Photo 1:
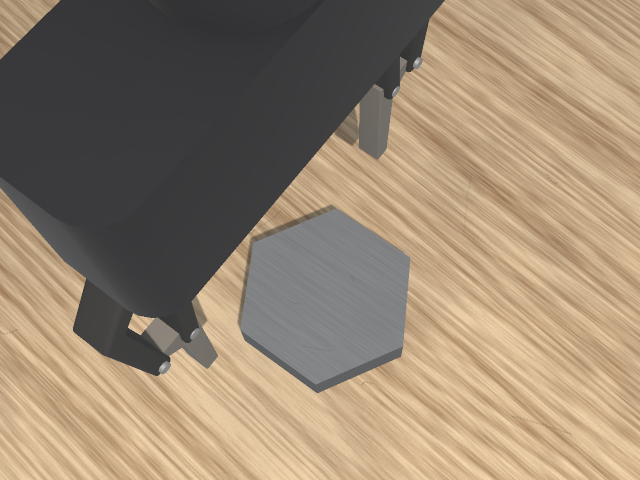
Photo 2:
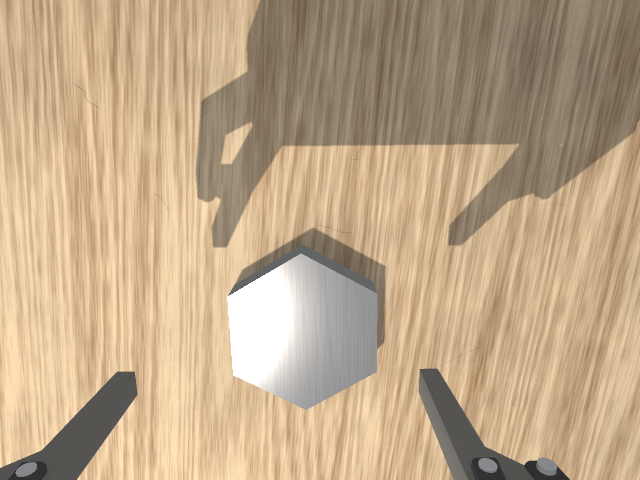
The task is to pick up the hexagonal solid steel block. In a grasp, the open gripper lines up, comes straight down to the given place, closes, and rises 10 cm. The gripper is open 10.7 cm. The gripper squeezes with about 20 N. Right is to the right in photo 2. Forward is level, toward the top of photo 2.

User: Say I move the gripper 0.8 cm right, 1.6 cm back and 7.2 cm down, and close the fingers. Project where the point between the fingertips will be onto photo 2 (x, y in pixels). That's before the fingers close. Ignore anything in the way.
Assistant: (304, 335)

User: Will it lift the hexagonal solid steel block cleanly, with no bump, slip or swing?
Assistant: Yes.
